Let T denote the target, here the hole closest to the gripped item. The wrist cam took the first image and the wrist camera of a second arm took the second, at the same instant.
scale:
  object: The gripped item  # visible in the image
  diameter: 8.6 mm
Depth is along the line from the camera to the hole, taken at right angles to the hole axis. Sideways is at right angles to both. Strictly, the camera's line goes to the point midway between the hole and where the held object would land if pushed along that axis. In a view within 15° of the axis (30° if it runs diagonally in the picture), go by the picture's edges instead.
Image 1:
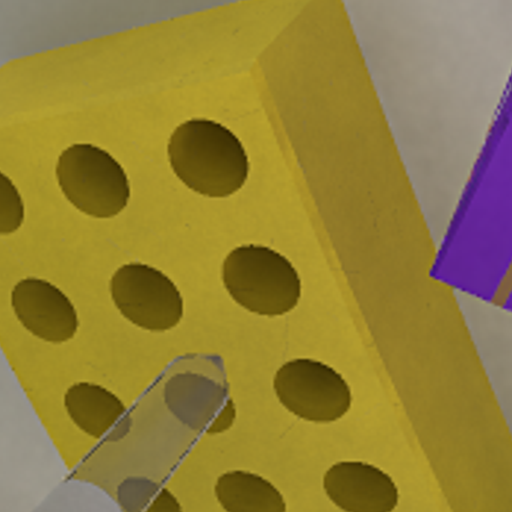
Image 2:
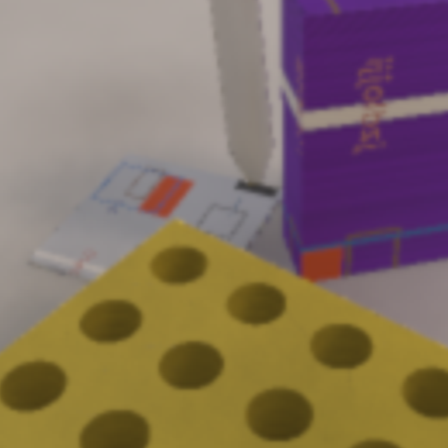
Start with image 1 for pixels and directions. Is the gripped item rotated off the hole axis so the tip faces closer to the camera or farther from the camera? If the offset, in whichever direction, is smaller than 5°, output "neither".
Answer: Farther
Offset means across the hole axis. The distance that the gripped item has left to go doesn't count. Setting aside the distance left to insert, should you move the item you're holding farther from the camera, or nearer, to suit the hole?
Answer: Farther
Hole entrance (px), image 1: (260, 280)
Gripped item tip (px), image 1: (216, 361)
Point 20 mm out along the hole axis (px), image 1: (212, 356)
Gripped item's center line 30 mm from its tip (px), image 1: (126, 469)
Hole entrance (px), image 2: (256, 303)
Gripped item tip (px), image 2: (255, 184)
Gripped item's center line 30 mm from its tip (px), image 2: (237, 30)
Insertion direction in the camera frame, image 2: [-0.02, 0.76, 0.65]
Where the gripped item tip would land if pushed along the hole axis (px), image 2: (258, 285)
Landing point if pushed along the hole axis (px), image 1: (280, 259)
